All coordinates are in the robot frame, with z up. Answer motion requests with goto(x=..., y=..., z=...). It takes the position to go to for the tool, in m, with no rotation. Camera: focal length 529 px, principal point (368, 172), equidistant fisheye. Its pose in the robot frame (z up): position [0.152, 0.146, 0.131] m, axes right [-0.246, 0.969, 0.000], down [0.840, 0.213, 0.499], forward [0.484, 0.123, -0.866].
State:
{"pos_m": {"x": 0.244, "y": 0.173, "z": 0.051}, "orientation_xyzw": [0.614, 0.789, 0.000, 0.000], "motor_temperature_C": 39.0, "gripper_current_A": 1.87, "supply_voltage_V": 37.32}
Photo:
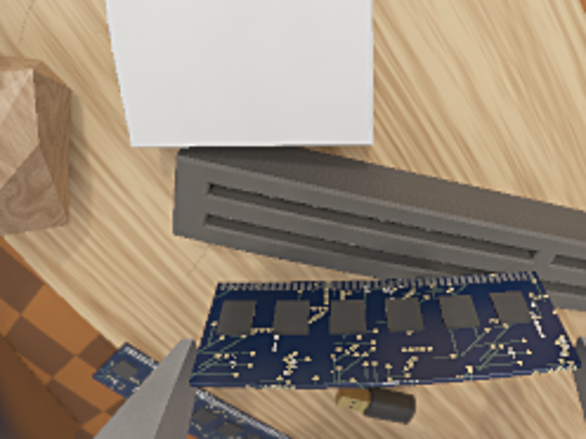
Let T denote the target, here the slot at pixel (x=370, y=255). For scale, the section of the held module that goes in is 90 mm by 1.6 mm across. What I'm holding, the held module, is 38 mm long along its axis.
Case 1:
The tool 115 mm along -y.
goto(x=0.244, y=0.058, z=0.051)
